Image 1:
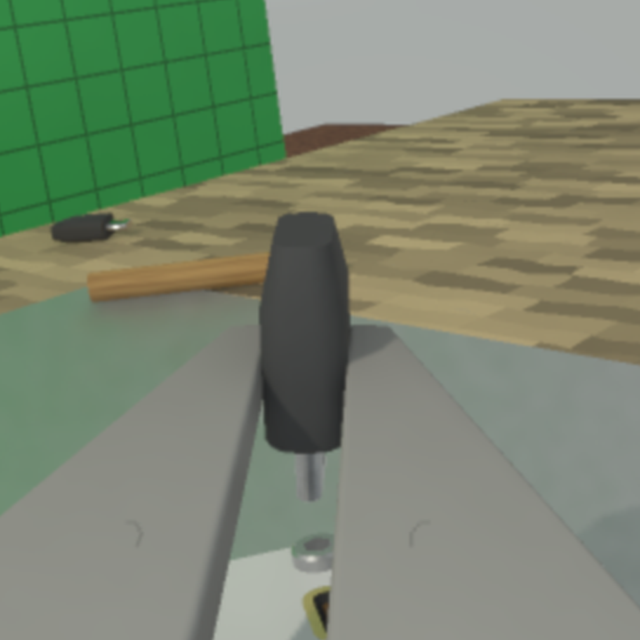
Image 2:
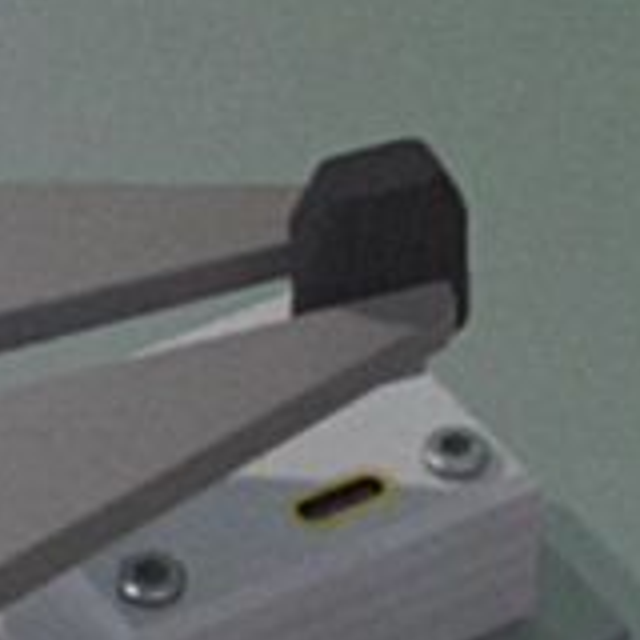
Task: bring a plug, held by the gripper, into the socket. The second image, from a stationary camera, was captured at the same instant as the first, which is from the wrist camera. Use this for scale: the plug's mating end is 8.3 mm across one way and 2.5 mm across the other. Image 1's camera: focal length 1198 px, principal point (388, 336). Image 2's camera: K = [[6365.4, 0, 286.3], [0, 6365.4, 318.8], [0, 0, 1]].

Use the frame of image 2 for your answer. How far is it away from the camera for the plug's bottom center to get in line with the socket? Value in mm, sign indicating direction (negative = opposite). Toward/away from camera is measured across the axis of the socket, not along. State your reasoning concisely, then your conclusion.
Image 2: bottom at (382, 376), socket at (340, 498)
Image 1: bottom at (311, 481), socket at (332, 612)
Let g be the gap along the axis, d the offset away from image 2's camera, and s the offset to the right in image 2
s ≈ 3.1 mm
In image 2 it looks 10.6 mm out along the axis: 0.73 g + 0.68 d = 10.6
In image 1 it looks -0.3 mm across the axis (right is positive): -0.89 d + 0.45 s = -0.3
Solving: g = 12.7 mm, d = 1.9 mm
Final answer: -1.9
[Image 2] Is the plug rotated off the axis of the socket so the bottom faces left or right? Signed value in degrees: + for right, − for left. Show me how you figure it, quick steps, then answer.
Bottom at (382, 376)
20 mm back along its center line: (378, 219)
If it were straight, that would be at (392, 197)
The difference has a component of 12.9 px left
At about 12.0 px/mm, that's 12.9 / 12.0 = 1.1 mm
Its upper end leans asin(1.1 / 20) = 3° that way, so its bottom points right
Final answer: +3
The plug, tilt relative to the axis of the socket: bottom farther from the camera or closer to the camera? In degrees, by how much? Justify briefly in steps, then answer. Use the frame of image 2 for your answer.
If it were straight, the plug would be seen about 48° from end-on
It's seen about 41° from end-on
Its upper end leans 48 - 41 = 7° closer to the camera, so its bottom points farther from the camera
Final answer: Farther, 7°
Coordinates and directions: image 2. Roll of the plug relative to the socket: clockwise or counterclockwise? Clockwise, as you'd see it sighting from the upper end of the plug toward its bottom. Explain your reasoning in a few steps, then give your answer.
Across its bottom, its midline runs from (337, 387) to (428, 364)
Matched to the socket, that would run from (342, 396) to (422, 355)
So it's rolled about 15° clockwise
Final answer: Clockwise
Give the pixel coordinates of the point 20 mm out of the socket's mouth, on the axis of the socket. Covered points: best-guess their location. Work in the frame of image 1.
(307, 426)
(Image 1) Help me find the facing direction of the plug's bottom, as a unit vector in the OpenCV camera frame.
[0.00, 0.92, 0.40]
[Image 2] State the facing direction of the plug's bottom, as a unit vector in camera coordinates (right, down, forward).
[0.03, 0.66, 0.75]
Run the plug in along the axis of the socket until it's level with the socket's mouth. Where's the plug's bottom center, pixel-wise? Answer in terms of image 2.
(376, 485)
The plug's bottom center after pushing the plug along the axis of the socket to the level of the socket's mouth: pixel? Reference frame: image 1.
(327, 594)
